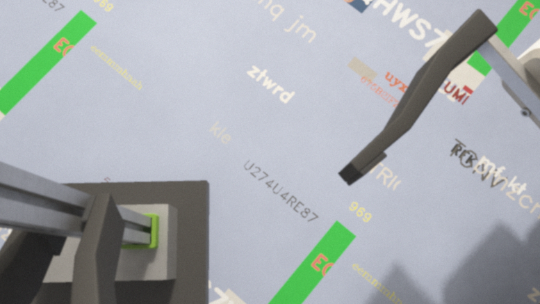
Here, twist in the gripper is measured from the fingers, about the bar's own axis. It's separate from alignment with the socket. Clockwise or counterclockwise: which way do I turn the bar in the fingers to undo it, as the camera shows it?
counterclockwise

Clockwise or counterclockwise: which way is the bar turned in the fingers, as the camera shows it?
clockwise

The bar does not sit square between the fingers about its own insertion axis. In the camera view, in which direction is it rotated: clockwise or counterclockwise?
Clockwise
